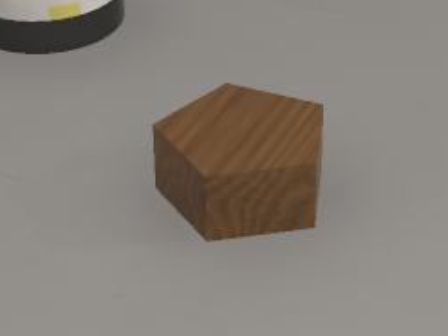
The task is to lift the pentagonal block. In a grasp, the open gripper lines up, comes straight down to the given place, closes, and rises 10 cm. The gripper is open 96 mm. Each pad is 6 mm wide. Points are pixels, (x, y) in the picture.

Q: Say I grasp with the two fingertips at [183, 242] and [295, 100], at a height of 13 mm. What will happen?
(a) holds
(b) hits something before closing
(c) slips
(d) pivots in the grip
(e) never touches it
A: a
